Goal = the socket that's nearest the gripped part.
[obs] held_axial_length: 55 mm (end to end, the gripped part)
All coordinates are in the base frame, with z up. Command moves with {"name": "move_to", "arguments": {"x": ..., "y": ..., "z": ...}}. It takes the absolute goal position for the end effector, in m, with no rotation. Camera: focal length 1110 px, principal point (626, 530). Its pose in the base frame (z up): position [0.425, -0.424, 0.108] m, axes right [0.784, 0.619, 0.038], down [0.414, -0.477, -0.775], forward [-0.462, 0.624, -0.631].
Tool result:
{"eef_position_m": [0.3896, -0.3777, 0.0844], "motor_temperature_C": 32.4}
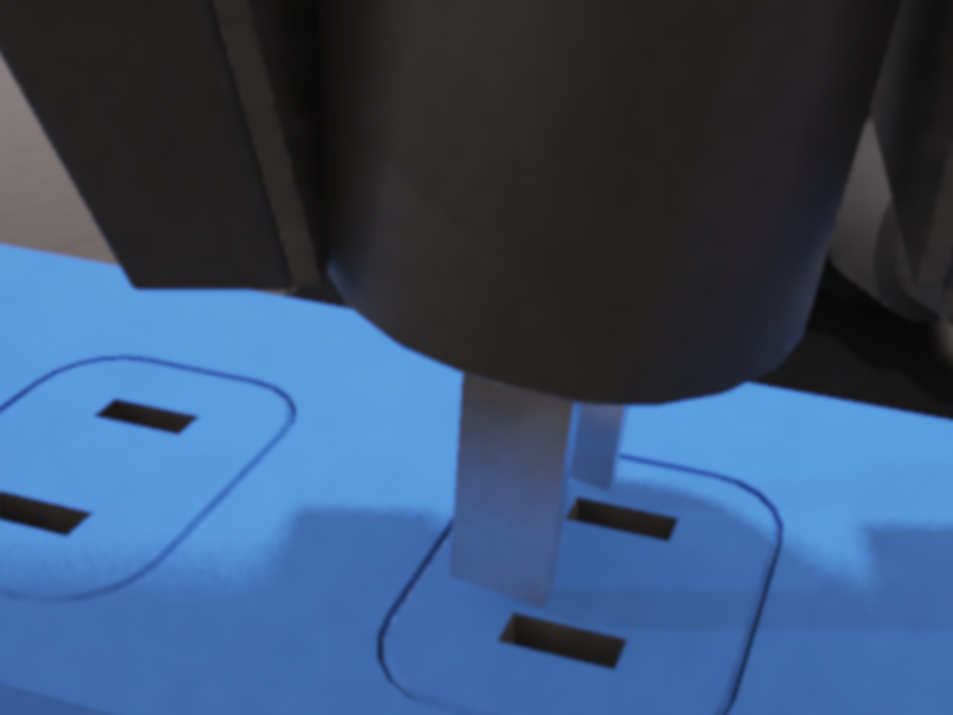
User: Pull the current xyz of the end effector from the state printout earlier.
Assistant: [0.3896, -0.3777, 0.0844]
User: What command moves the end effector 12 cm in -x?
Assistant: {"name": "move_to", "arguments": {"x": 0.2696, "y": -0.3777, "z": 0.0844}}
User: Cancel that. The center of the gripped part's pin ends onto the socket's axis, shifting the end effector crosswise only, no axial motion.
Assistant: {"name": "move_to", "arguments": {"x": 0.3943, "y": -0.3774, "z": 0.0844}}
